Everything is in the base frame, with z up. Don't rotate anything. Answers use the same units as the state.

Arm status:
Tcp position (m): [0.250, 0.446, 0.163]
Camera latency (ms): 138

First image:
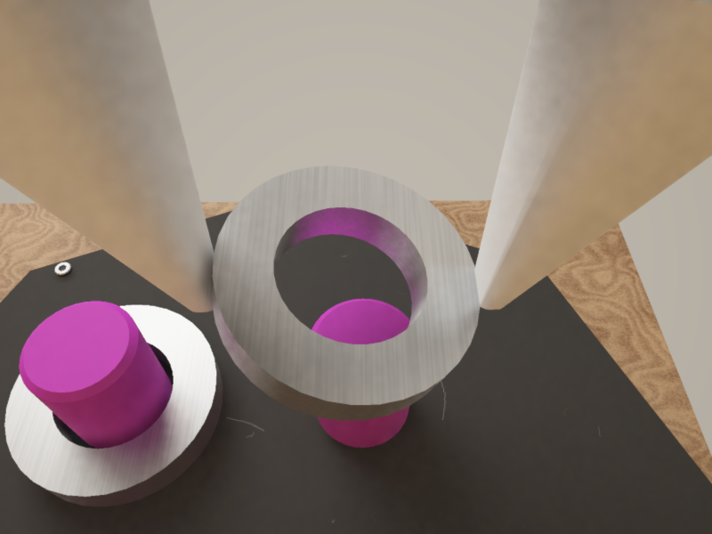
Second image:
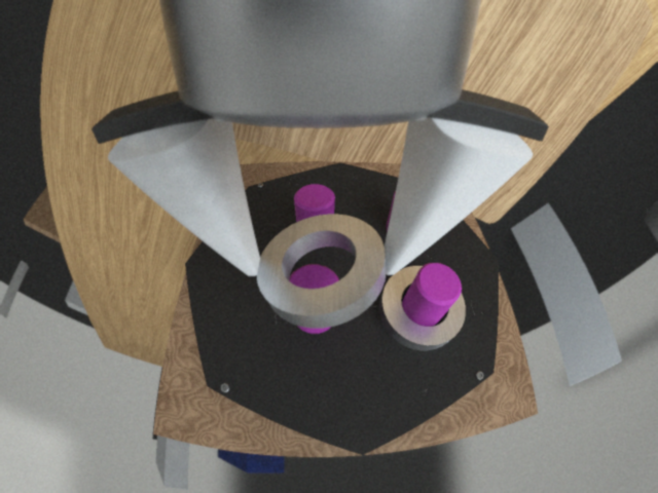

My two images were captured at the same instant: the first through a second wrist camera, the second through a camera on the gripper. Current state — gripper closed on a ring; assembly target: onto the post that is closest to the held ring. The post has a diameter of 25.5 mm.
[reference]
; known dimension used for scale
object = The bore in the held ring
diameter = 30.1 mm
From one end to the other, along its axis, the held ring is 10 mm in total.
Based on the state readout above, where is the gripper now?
[0.250, 0.446, 0.163]

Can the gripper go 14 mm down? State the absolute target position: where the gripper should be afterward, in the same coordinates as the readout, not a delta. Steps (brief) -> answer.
Now at [0.250, 0.446, 0.163]
Move by [0.000, 0.000, -0.014]
x: 0.250 + 0.000 = 0.250
y: 0.446 + 0.000 = 0.446
z: 0.163 - 0.014 = 0.149
Final answer: [0.250, 0.446, 0.149]
